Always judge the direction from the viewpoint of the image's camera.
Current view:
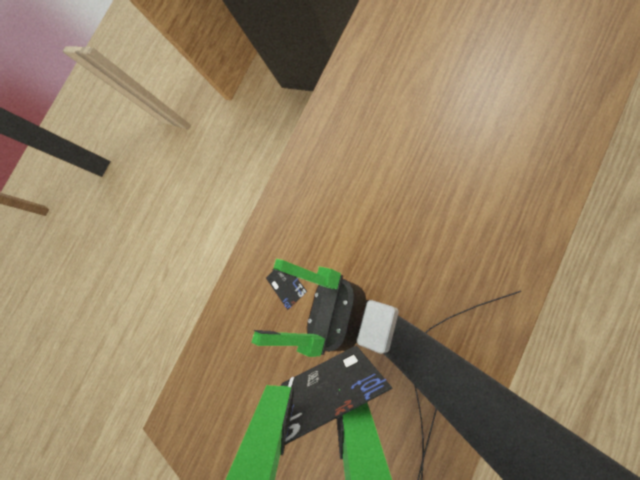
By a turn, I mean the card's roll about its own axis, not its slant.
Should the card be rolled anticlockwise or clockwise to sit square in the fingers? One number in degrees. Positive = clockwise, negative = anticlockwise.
28
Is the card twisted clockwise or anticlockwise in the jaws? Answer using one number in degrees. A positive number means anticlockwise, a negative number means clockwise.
28
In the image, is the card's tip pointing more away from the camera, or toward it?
away
